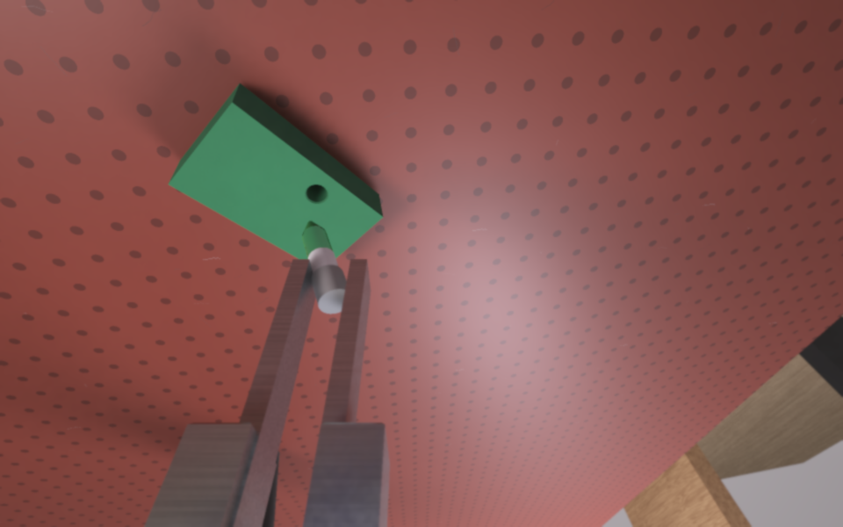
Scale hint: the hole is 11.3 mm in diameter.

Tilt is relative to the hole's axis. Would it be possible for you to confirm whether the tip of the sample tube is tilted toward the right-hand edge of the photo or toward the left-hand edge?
It is tilted toward the left-hand edge.
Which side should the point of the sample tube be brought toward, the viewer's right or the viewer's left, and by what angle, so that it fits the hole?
The viewer's right, 11°
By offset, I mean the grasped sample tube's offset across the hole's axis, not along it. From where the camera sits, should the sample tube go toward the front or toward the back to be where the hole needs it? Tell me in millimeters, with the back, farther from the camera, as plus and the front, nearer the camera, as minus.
+10.9 mm
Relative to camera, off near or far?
Near
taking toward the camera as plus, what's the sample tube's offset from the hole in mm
+10.9 mm
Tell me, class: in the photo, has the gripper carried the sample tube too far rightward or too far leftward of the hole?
It has carried it too far leftward.
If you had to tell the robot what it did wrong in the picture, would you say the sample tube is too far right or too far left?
I'd say it's too far left.
